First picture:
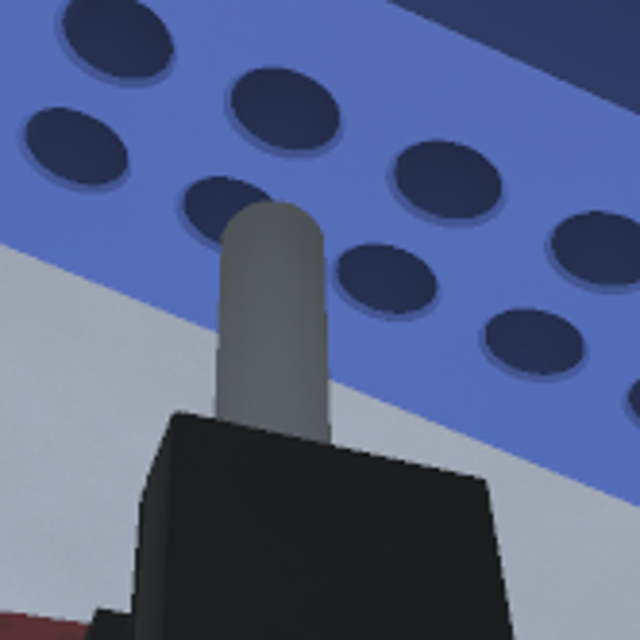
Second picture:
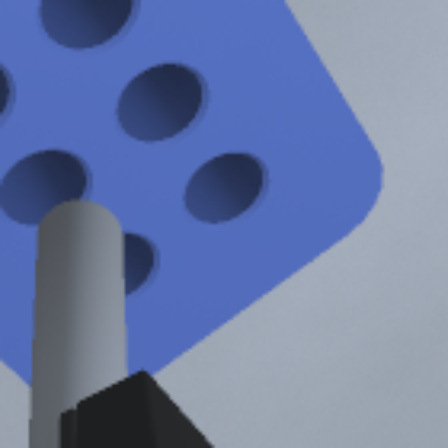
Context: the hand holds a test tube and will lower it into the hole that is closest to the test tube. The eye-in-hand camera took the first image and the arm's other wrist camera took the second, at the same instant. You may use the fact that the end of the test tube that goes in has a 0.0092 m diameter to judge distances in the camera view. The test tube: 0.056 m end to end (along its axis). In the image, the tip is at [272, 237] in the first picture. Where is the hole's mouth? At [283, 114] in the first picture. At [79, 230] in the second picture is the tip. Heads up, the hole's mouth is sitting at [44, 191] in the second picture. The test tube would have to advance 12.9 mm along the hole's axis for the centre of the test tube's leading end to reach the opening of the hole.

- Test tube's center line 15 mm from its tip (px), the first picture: [272, 344]
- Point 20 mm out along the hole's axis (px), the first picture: [223, 268]
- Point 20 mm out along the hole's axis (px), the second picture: [101, 297]
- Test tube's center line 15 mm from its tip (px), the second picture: [79, 320]
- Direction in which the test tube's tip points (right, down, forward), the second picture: [-0.09, -0.60, 0.80]
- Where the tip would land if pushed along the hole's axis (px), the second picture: [43, 165]
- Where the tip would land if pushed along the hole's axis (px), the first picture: [308, 140]
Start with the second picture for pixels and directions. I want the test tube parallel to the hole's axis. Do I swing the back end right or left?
Right
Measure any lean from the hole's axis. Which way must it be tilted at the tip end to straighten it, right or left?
left
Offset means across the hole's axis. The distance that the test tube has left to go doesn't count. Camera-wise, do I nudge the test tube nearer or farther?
farther
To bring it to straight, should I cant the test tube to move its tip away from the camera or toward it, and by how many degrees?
Tip toward the camera, 8°
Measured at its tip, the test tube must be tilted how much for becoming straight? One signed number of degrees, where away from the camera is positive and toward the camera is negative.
-8°
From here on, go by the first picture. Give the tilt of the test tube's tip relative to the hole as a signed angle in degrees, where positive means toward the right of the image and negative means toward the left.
-12°
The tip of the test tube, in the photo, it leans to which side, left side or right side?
left
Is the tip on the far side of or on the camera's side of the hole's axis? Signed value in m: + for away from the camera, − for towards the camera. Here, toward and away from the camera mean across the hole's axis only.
0.002
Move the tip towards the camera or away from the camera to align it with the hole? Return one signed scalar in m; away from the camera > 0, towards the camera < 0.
-0.002
